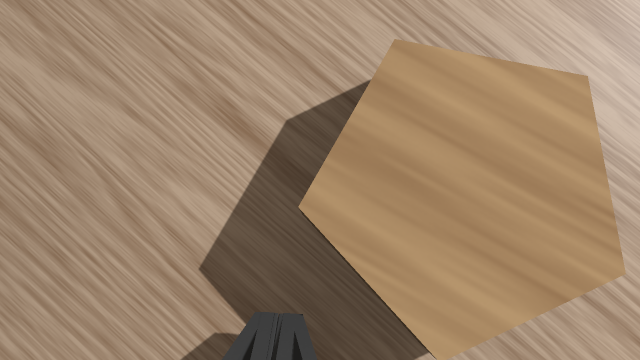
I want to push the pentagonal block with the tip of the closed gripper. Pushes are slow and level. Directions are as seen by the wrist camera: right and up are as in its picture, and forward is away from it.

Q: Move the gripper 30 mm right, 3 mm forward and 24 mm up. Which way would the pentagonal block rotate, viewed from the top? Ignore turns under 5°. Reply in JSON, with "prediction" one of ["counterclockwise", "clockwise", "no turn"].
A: {"prediction": "no turn"}
